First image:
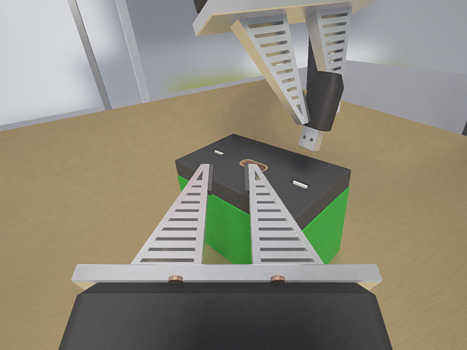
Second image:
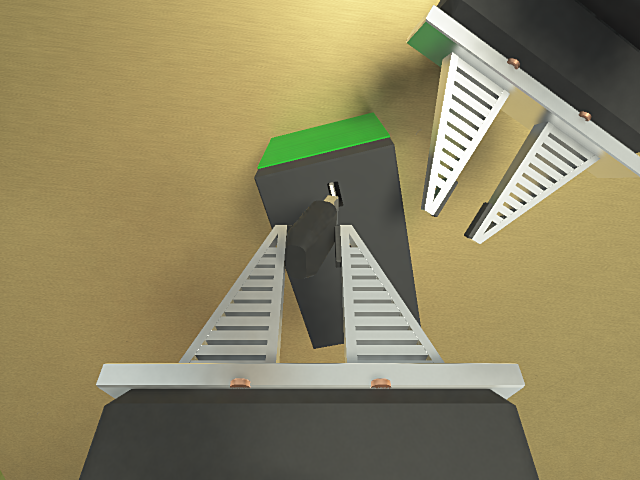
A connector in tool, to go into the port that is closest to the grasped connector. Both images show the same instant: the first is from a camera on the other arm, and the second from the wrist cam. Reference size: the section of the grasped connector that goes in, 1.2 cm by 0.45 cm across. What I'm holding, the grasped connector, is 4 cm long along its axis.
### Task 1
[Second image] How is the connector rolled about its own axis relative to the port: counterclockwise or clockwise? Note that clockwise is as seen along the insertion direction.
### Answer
Clockwise
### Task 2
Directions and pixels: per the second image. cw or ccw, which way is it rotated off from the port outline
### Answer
cw
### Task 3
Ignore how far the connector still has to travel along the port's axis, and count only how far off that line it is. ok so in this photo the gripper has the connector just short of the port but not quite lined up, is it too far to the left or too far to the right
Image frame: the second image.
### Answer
too far to the left
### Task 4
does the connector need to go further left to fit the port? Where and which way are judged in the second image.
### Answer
no
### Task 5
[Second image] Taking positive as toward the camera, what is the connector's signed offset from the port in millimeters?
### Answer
+3.7 mm
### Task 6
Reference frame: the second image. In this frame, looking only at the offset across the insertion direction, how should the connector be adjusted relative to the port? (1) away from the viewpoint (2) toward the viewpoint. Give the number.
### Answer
1
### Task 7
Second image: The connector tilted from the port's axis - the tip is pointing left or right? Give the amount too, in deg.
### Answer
18 degrees right
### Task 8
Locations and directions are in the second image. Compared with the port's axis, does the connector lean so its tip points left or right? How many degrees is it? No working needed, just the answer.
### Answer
18 degrees right
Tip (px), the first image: (307, 148)
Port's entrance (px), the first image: (299, 183)
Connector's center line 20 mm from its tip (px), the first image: (318, 112)
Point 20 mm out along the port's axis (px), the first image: (300, 154)
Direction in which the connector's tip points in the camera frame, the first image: [-0.18, 0.92, 0.35]
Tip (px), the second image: (332, 209)
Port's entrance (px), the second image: (335, 194)
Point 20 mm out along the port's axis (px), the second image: (337, 213)
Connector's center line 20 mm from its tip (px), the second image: (316, 232)
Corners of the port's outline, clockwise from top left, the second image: (326, 183), (337, 180), (343, 205), (332, 208)
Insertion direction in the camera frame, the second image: [0.00, -0.49, 0.87]
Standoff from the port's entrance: 24.2 mm
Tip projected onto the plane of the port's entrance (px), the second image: (331, 187)
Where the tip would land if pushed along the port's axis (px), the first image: (305, 184)
